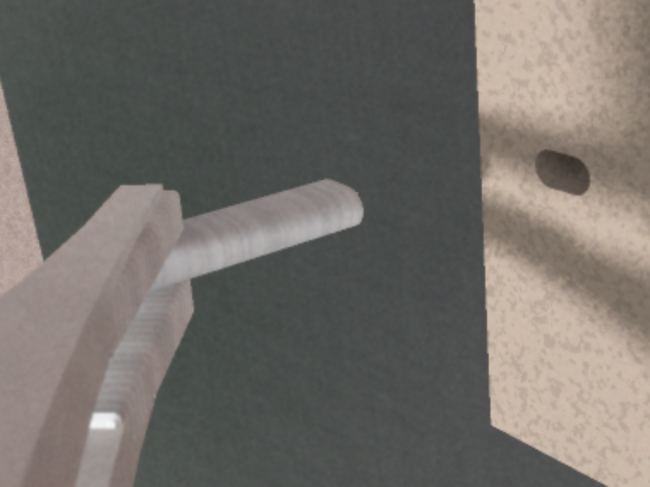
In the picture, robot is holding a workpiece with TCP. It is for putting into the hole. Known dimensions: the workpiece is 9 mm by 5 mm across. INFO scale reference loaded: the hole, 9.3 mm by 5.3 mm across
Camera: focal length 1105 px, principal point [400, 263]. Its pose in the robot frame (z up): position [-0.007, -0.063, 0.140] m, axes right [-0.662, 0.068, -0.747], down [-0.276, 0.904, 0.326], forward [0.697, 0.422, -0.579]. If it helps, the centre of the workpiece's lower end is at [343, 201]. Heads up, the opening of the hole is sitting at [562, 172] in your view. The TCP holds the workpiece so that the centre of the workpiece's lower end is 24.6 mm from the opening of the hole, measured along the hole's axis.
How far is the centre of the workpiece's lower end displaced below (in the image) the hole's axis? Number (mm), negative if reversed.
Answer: -6.9
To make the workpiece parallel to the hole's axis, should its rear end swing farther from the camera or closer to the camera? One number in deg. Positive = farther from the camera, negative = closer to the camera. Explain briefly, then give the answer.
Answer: If it were straight, the workpiece would be seen about 56° from end-on
It's seen about 58° from end-on
Its rear end leans 58 - 56 = 2° farther from the camera, so its tip points closer to the camera
=> -2
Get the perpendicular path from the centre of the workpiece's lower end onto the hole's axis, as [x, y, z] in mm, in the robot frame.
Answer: [-14.7, 0.0, 0.0]
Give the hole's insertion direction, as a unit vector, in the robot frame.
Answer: [0.00, 0.00, -1.00]
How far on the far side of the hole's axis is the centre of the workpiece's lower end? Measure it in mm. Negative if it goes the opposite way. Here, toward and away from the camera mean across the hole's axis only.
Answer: 12.9
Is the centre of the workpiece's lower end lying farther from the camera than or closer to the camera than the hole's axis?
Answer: farther
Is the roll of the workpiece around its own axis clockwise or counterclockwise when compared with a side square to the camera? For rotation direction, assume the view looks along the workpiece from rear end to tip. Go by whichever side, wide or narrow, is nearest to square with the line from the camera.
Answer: clockwise
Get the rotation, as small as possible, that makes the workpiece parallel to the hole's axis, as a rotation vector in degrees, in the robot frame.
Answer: [-2, -3, 0]
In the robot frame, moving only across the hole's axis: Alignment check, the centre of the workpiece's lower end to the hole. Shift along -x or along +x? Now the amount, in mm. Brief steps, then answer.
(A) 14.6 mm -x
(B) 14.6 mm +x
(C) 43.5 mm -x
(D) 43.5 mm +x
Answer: Move down in the image ≈ 6.9 mm, along [-0.47, 0.88, 0.00]
Move farther from the camera ≈ -12.9 mm, along [0.88, 0.47, 0.00]
x: 6.9 × -0.47 + -12.9 × 0.88 = -14.6 mm
=> A
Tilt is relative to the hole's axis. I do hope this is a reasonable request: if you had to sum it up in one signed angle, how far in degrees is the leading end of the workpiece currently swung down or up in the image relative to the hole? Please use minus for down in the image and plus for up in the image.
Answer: -3°
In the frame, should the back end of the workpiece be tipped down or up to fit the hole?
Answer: down
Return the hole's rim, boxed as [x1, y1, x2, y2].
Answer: [535, 149, 589, 195]
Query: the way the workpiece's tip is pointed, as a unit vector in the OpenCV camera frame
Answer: [0.78, -0.28, 0.56]
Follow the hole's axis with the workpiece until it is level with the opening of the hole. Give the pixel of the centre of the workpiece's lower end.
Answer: [481, 149]
